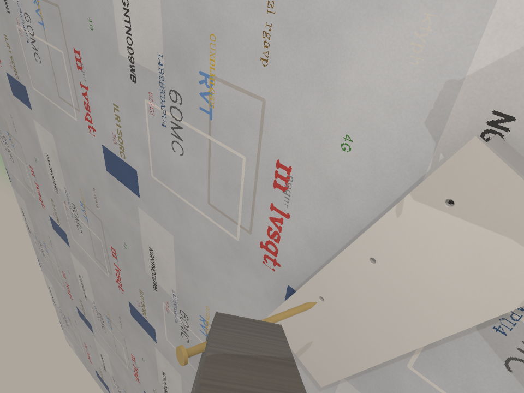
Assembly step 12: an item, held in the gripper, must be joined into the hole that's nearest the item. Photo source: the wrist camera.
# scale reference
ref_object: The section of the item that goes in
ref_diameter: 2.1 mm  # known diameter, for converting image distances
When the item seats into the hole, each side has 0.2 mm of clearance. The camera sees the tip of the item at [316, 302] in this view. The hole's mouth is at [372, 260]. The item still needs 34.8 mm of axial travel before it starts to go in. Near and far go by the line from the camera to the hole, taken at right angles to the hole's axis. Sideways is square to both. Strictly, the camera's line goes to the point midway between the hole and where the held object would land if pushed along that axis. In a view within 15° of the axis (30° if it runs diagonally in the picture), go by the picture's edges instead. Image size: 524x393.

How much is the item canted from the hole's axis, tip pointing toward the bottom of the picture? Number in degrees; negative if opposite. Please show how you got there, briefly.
Tip at [316, 302]
30 mm back along its center line: [235, 334]
If it were straight, that would be at [248, 366]
The difference has a component of 31.9 px toward the top of the picture
At about 3.95 px/mm, that's 31.9 / 3.95 = 8.1 mm
Its back end leans asin(8.1 / 30) = 16° that way, so its tip points toward the bottom of the picture
Final answer: 16
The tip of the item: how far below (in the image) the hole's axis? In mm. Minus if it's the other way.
-2.8
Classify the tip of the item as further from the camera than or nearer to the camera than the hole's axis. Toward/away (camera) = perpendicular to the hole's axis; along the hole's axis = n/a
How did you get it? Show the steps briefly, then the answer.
Tip at [316, 302], hole at [372, 260]
Gap along the axis ≈ 34.8 mm
Pushed straight in, it lands at [372, 249]
Its miss has a component of 8.2 px nearer to the camera
Scale that way ≈ 1.98 px/mm
Offset = 8.2 / 1.98 = 4.1 mm
Final answer: nearer
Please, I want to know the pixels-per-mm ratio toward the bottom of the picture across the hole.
2.8
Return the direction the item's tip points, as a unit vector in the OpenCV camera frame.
[0.79, -0.11, 0.60]
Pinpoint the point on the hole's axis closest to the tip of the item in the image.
[317, 314]
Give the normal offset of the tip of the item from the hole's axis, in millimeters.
5.0
